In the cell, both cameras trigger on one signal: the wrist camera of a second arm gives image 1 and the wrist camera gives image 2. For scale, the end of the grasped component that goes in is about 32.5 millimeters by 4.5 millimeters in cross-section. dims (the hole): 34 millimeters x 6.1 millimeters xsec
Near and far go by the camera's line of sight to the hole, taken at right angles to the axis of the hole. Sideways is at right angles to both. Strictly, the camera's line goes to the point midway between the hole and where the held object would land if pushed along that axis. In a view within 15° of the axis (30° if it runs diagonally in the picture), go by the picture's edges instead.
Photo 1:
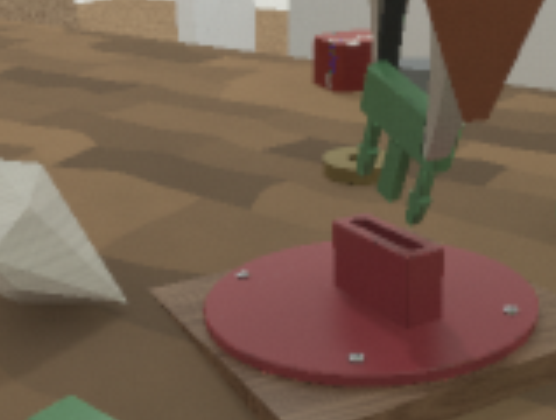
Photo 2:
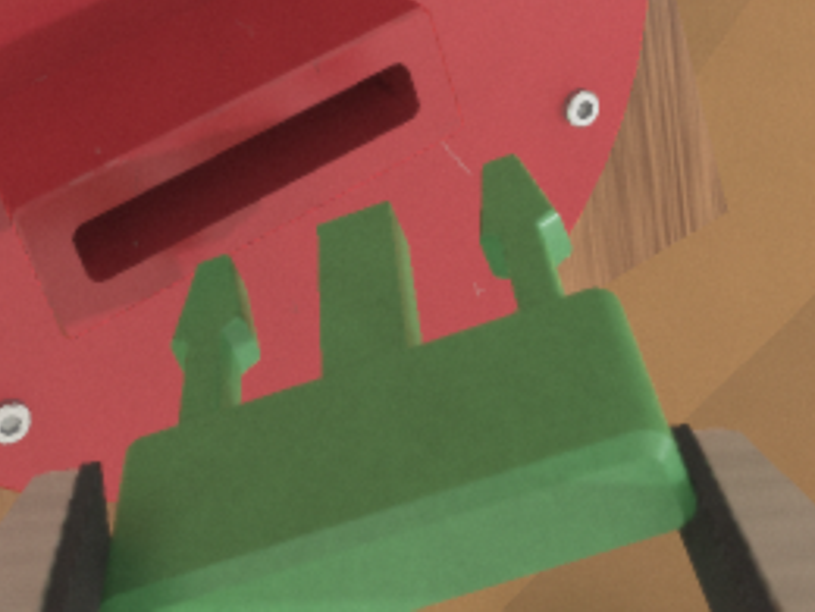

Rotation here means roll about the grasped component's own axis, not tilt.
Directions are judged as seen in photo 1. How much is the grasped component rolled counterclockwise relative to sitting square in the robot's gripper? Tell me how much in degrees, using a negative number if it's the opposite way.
17
